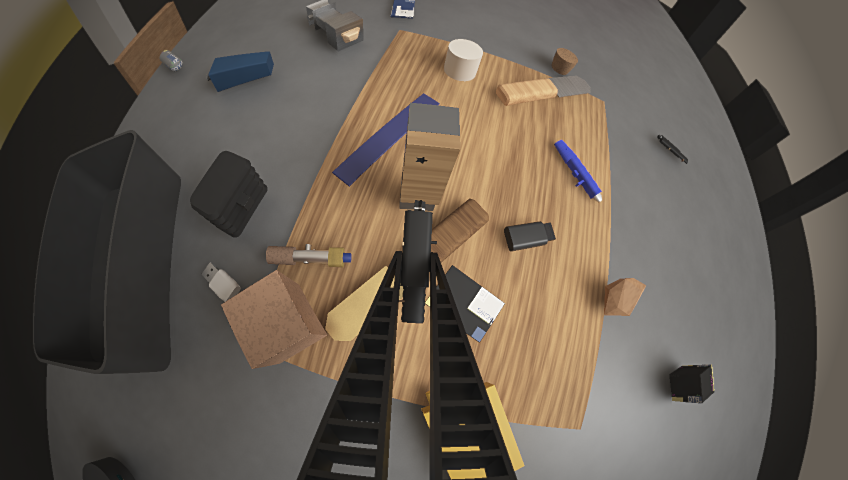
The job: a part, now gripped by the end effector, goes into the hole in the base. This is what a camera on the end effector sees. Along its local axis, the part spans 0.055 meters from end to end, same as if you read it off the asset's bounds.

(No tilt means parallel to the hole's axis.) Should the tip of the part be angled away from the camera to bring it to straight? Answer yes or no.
yes

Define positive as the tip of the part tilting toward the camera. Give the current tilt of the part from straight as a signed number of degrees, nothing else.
9
